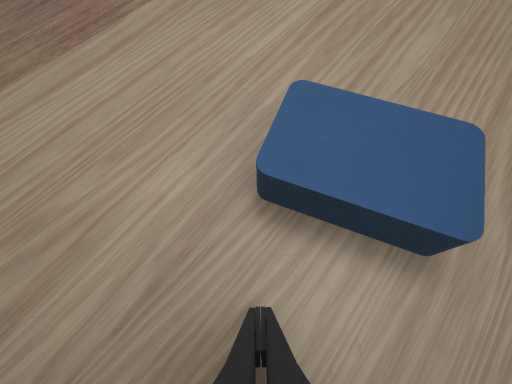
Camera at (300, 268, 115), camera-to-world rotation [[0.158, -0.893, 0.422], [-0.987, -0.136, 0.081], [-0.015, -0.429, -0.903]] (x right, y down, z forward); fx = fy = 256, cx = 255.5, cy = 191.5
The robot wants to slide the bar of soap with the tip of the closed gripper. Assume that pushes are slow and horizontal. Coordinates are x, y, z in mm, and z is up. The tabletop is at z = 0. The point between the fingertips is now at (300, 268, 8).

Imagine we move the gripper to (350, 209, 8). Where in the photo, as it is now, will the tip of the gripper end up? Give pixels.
(409, 213)

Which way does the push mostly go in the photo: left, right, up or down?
right

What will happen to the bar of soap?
It slides, and turns counterclockwise by about 20° (seen from above).
